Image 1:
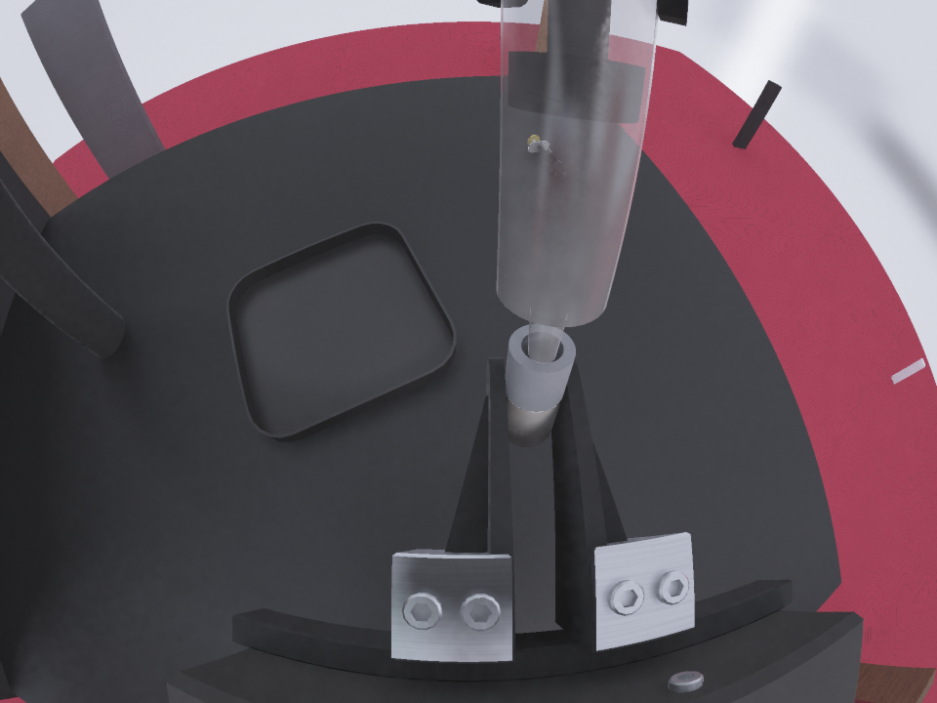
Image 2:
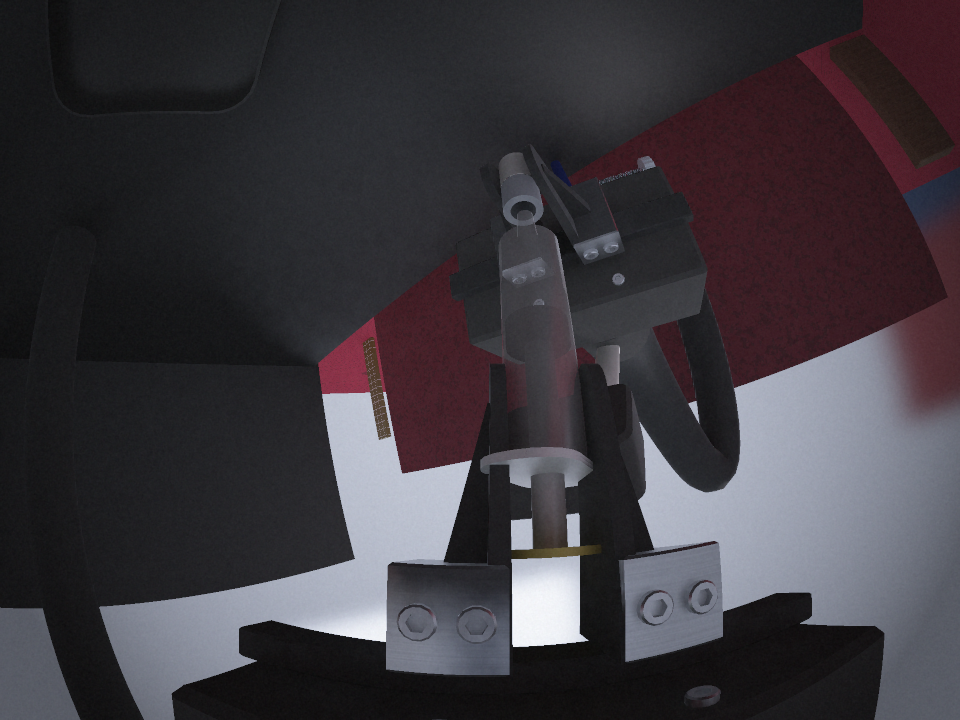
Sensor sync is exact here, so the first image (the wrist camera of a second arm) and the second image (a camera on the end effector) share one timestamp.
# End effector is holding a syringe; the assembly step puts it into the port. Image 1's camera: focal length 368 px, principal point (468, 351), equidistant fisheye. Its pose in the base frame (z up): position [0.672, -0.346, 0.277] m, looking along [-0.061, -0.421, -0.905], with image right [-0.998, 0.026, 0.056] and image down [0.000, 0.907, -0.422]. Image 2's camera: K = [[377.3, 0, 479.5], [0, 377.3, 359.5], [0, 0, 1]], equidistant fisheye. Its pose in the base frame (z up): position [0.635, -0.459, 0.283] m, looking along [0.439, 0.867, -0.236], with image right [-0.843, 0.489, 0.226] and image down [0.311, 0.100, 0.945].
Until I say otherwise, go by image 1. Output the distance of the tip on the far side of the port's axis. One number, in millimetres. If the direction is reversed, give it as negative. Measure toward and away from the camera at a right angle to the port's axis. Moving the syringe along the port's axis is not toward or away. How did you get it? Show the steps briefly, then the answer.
Image 1: tip at (541, 353), port at (542, 346)
Image 2: tip at (524, 216), port at (523, 210)
Let g be the gap along the axis, d the offset away from image 1's camera, and s the offset to the right in image 1
s ≈ 0.1 mm
In image 1 it looks -1.1 mm out along the axis: 0.71 g + 0.7 d = -1.1
In image 2 it looks 1.5 mm out along the axis: 0.63 g - 0.77 d - 0.03 s = 1.5
Solving: g = 0.2 mm, d = -1.8 mm
Final answer: -1.8
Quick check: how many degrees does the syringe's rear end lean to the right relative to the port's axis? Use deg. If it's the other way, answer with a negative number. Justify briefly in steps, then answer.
Tip at (541, 353)
30 mm back along its center line: (567, 169)
If it were straight, that would be at (573, 171)
The difference has a component of 5.9 px to the left
At about 8.77 px/mm, that's 5.9 / 8.77 = 0.7 mm
Its rear end leans asin(0.7 / 30) = 1° that way, so its tip points to the right
Final answer: -1
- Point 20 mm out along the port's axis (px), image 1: (562, 240)
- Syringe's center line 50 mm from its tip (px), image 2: (540, 375)
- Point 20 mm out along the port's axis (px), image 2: (531, 261)
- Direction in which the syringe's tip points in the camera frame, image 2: [0.00, -0.88, 0.48]
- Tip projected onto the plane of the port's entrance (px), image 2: (524, 215)
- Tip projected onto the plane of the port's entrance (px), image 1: (541, 354)
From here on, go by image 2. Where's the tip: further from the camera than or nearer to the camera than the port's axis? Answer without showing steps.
Further
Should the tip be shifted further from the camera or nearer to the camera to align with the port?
Nearer
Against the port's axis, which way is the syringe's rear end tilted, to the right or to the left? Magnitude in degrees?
Left, 1 degree
